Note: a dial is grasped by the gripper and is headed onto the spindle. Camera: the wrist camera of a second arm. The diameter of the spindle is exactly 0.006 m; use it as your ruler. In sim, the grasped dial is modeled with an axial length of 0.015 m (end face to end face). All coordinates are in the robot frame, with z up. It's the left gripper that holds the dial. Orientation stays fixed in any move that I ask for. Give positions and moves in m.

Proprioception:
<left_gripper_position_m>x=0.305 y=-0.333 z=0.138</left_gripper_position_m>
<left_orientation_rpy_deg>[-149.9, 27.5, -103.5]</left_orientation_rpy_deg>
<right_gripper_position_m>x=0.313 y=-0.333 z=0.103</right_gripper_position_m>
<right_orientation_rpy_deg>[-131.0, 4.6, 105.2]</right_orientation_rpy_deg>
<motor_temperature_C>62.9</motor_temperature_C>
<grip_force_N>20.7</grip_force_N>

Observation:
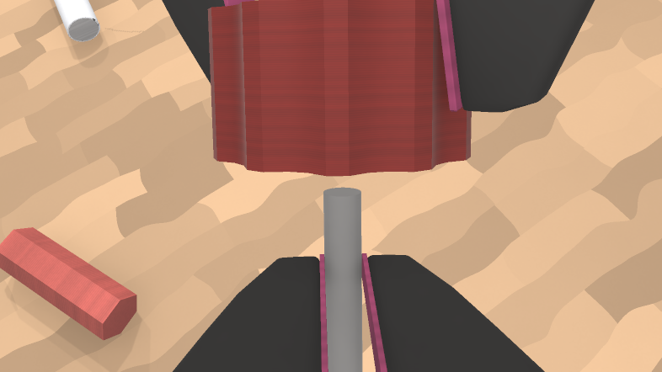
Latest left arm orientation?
[-149.9, 27.5, -103.5]
